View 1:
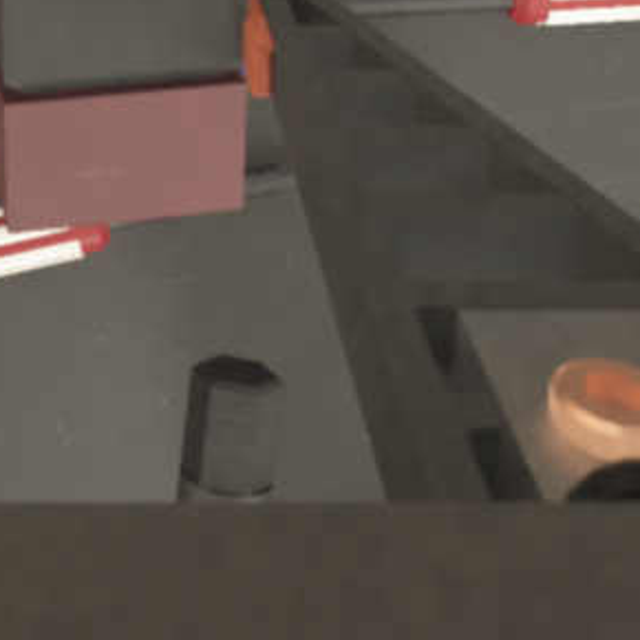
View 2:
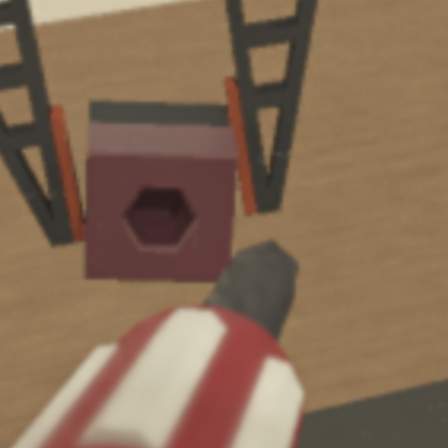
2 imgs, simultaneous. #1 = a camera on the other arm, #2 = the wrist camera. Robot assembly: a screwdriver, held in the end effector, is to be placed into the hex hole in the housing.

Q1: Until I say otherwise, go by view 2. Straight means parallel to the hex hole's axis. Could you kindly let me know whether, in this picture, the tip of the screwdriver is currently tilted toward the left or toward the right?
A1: The tip is tilted toward the right.
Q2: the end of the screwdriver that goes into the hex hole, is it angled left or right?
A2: right
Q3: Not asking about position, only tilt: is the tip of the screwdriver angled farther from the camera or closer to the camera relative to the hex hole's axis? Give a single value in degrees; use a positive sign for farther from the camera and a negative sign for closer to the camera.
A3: +15
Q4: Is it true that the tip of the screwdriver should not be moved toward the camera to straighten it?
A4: No
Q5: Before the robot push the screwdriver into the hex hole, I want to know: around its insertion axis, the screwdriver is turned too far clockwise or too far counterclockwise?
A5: Too far counterclockwise
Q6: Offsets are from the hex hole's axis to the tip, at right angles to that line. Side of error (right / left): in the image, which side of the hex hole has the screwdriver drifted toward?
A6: Right
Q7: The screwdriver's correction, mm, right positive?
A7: -13 mm
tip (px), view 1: (238, 370)
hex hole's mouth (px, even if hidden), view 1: (105, 170)
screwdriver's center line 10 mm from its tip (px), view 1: (226, 473)
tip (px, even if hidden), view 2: (265, 273)
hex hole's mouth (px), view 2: (159, 219)
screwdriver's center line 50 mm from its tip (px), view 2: (222, 358)
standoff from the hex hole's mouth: 22 mm
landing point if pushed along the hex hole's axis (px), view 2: (253, 208)
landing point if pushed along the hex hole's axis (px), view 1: (244, 166)
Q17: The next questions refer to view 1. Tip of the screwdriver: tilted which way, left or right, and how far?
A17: 6° to the right
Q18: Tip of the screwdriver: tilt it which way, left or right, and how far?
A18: 6° to the left
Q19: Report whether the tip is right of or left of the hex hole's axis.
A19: right
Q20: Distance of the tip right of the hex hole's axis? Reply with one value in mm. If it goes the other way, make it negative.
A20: +13
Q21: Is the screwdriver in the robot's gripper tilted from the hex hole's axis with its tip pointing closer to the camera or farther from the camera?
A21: farther
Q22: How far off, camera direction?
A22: 1 mm too far from the camera.
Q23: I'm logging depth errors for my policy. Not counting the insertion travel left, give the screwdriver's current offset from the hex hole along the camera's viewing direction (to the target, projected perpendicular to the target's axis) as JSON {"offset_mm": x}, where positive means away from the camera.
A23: {"offset_mm": 1}
